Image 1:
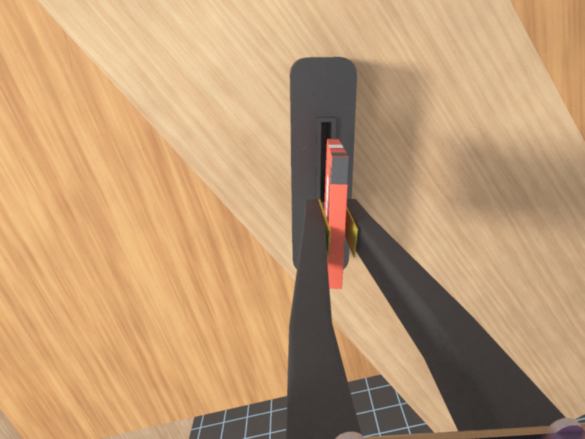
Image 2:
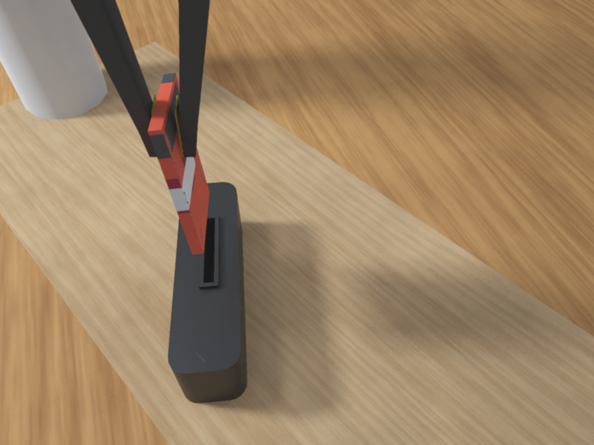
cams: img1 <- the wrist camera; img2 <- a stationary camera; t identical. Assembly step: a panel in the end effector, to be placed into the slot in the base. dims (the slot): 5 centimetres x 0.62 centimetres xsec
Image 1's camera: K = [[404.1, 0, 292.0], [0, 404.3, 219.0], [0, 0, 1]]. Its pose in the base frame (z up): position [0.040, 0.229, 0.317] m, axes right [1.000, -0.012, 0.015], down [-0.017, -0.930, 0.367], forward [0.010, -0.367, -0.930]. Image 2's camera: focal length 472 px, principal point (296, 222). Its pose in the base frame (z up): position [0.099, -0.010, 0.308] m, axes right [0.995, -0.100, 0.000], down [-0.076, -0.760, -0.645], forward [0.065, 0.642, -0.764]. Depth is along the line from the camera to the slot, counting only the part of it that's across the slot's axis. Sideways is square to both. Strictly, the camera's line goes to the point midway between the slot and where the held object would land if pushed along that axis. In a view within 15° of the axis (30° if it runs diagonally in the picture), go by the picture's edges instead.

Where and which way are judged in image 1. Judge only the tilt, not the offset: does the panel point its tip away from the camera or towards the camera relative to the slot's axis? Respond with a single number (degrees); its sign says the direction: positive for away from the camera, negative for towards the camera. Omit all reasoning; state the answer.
+7
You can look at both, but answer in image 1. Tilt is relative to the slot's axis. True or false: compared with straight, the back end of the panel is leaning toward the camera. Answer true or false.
true
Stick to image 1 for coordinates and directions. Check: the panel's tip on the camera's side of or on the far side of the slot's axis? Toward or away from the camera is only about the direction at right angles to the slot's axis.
far side
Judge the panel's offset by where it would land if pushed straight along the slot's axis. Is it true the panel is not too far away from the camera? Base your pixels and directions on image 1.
No
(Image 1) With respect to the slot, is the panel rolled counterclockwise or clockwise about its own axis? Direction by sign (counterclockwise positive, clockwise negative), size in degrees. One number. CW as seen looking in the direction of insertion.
-1
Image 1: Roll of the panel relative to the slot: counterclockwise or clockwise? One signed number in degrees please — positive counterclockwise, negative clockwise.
-1
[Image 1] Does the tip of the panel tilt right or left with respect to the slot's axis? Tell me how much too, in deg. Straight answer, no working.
right, 2°
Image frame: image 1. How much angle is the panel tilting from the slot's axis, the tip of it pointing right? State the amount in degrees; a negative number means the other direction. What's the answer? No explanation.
+2
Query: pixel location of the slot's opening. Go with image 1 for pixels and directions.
(325, 163)
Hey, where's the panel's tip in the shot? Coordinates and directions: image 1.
(330, 185)
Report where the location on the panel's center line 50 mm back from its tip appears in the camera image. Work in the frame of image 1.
(334, 208)
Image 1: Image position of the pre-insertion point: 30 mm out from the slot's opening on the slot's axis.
(330, 176)
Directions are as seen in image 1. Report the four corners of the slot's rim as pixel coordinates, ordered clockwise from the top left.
(321, 122), (331, 121), (329, 202), (320, 202)
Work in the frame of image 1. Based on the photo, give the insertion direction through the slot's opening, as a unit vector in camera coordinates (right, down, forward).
[-0.02, -0.37, 0.93]
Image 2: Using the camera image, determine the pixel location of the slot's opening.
(209, 248)
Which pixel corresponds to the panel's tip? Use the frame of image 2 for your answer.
(201, 221)
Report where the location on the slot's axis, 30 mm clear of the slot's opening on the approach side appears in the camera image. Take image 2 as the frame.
(201, 216)
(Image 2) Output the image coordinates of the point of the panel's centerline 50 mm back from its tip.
(178, 148)
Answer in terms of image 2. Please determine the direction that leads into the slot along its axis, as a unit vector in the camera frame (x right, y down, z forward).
[0.00, 0.65, 0.76]
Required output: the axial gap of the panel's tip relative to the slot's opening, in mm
31 mm
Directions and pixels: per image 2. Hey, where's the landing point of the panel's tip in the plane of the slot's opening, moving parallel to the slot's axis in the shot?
(209, 254)
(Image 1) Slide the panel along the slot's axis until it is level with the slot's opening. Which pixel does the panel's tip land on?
(325, 170)
